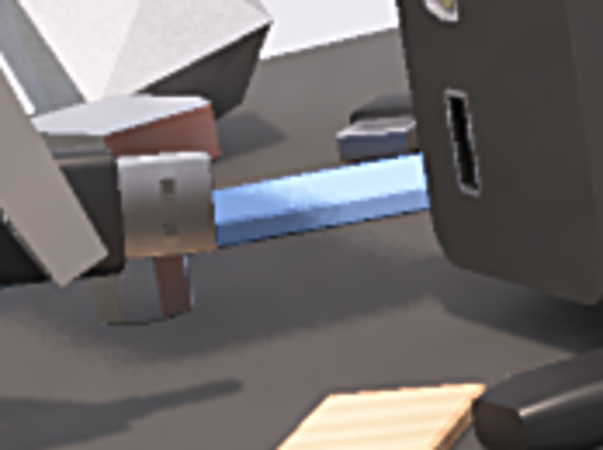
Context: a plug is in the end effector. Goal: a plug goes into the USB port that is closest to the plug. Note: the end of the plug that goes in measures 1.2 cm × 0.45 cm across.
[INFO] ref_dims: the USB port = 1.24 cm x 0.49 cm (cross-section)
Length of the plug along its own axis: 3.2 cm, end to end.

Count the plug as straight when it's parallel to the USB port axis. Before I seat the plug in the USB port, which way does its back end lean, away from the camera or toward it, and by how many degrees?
Away from the camera, by 3.6 degrees.
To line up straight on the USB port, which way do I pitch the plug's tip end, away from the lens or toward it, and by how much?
Away from the lens, 3.6°
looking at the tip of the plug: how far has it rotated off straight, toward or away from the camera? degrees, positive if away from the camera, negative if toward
-3.6°
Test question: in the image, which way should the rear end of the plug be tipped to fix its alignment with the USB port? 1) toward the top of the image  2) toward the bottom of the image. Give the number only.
2
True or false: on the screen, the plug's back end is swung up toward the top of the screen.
True
